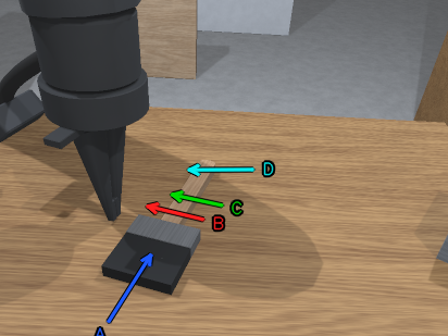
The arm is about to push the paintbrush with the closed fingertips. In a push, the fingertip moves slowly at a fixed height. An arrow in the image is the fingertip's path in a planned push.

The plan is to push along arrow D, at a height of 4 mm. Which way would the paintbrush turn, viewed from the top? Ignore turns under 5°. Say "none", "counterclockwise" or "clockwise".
counterclockwise
